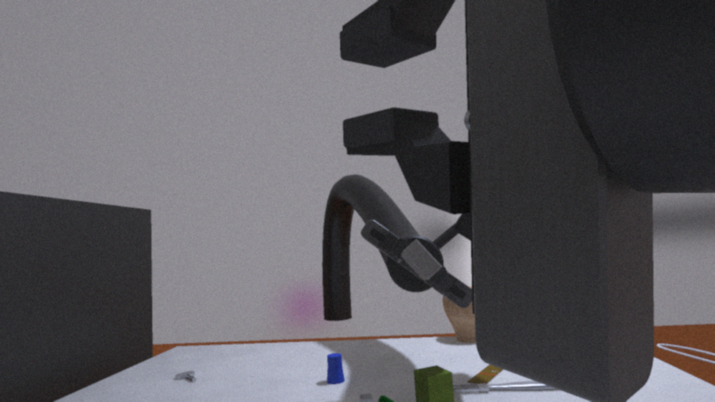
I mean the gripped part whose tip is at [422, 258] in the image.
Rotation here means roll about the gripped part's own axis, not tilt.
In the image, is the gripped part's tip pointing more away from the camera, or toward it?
Toward

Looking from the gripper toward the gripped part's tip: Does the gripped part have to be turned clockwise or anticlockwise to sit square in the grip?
Clockwise

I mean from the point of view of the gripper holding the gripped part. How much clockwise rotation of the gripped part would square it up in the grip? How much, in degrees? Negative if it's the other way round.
12
